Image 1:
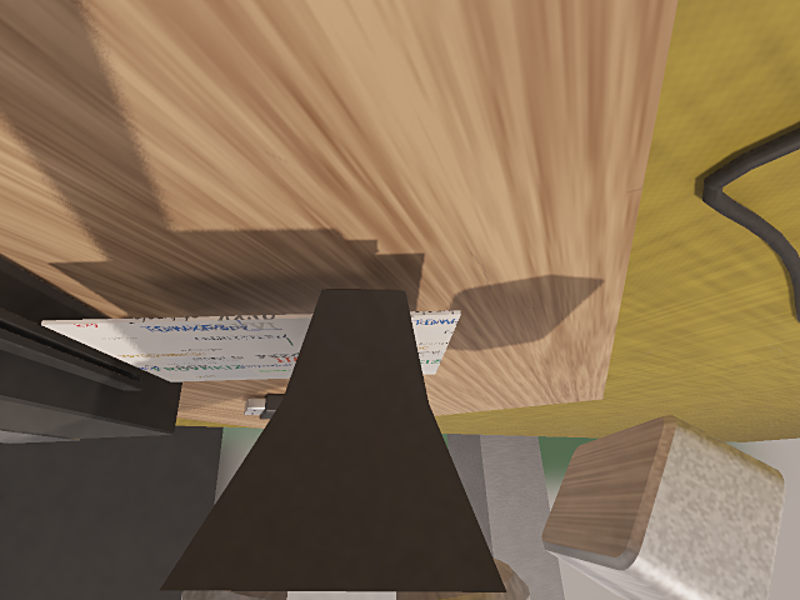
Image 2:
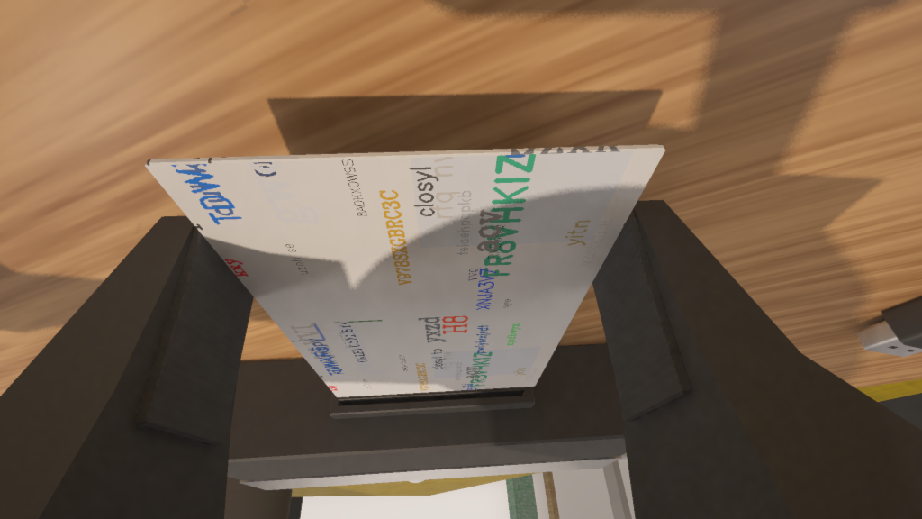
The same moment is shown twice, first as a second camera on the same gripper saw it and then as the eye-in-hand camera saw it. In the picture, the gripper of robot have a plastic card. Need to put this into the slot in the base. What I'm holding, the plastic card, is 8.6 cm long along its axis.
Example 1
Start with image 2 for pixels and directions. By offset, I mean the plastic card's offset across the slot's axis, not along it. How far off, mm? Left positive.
-1.3 mm

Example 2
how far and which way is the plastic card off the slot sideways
1.3 mm right

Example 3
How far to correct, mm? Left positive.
1.3 mm

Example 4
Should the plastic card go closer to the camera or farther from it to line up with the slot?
Farther
